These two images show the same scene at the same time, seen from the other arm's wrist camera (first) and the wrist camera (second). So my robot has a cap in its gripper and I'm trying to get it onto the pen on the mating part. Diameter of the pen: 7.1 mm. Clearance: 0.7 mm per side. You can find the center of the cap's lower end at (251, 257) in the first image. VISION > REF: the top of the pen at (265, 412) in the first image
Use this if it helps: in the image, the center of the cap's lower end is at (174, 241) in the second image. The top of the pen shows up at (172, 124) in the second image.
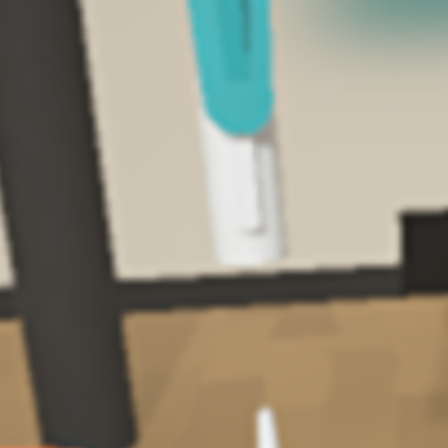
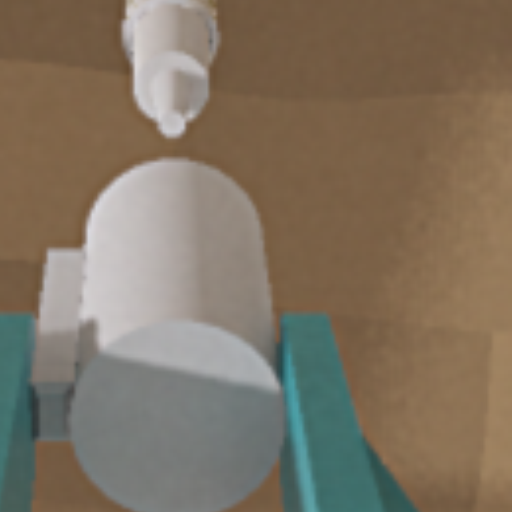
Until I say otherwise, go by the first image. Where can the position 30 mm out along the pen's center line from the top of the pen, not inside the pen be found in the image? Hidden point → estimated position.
(248, 241)

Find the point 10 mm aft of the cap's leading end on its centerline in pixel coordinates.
(245, 197)

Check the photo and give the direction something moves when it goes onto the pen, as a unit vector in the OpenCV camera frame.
[0.05, 0.93, 0.37]

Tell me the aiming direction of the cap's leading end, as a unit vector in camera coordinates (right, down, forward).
[0.05, 0.93, 0.37]

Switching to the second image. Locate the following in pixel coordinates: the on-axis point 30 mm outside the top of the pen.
(174, 254)

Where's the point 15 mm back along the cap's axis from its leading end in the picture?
(175, 325)

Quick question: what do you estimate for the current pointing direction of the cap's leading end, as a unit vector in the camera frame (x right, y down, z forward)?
[-0.01, -0.29, 0.96]

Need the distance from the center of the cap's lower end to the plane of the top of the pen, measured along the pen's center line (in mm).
27 mm

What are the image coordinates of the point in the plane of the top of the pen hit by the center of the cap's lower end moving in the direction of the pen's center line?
(172, 125)

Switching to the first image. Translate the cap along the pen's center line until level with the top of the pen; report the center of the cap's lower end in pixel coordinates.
(266, 412)

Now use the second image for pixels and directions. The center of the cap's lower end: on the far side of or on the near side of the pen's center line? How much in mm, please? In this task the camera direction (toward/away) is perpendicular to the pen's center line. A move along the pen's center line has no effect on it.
0 mm
